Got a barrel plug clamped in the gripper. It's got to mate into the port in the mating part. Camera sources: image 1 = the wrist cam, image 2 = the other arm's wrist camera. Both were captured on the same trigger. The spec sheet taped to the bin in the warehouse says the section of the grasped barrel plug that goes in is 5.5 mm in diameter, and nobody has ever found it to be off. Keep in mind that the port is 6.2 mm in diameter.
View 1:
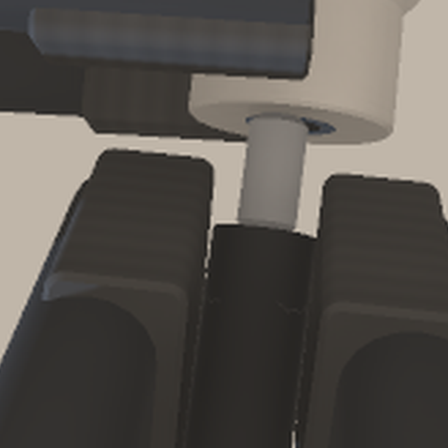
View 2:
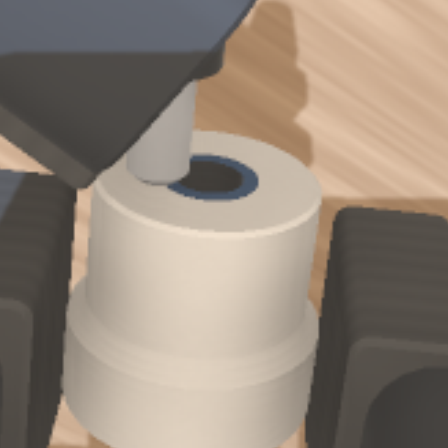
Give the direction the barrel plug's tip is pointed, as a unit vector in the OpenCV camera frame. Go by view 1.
[0.12, -0.96, 0.25]
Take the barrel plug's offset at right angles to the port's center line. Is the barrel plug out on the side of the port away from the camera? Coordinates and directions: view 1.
No
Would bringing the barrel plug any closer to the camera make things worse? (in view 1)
Yes
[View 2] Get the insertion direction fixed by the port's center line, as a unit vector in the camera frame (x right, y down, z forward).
[-0.10, 0.92, 0.37]
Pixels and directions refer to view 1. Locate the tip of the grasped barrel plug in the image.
[280, 116]
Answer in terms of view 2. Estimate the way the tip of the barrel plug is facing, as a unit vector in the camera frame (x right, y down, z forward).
[-0.09, 0.92, 0.39]
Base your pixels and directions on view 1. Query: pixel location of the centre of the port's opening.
[290, 124]
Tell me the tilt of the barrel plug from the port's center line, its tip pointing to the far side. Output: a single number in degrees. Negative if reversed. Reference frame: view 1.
0.8
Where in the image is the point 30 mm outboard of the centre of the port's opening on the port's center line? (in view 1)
[255, 444]
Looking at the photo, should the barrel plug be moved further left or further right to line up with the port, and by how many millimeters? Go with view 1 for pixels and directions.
Further right, 1 mm
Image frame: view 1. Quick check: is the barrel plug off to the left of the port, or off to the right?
It's off to the left.
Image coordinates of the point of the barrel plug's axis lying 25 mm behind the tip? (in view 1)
[244, 389]
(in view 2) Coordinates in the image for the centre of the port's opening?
[208, 177]
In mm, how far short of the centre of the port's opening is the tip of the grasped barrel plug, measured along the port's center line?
0 mm
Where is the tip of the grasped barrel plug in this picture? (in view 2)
[156, 175]
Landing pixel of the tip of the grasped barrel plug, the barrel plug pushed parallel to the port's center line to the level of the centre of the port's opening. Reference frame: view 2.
[156, 177]
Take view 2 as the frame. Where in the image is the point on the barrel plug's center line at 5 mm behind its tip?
[160, 123]
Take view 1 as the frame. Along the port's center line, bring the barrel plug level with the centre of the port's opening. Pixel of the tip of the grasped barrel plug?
[280, 114]
